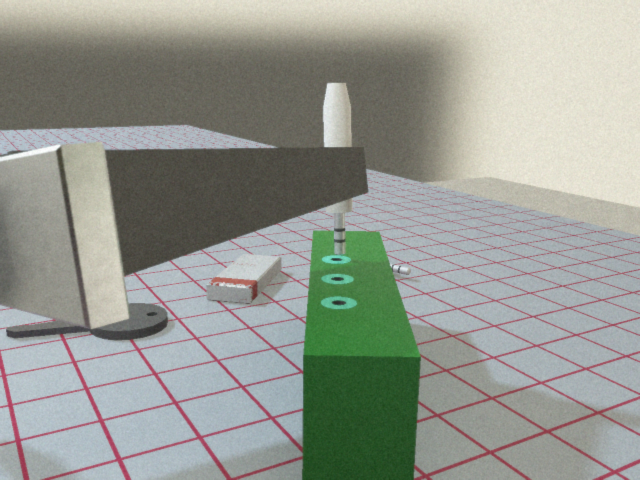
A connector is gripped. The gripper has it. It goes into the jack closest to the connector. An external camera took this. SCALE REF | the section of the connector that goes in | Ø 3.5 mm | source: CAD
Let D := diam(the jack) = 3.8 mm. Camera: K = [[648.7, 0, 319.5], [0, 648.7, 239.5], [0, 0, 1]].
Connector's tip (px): [340, 254]
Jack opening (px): [336, 259]
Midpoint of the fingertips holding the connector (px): [346, 171]
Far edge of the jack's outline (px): [336, 257]
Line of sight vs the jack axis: 74°
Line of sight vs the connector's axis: 76°
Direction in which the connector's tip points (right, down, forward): [0.03, 0.98, 0.22]
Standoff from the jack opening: 1.6 mm
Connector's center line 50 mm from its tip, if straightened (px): [343, 92]
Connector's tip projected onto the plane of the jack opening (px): [340, 259]
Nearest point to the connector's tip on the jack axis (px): [336, 254]

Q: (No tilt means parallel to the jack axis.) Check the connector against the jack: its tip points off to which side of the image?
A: Right

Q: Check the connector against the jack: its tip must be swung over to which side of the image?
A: Left

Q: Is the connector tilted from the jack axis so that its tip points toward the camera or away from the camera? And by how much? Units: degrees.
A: Toward, 2°

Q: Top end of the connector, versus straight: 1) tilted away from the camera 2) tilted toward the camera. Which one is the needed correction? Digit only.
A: 2

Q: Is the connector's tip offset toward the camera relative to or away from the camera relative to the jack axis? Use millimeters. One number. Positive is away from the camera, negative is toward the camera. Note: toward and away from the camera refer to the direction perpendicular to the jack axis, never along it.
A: +0.4

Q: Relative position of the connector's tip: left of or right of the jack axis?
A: Right

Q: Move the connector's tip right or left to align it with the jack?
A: Left
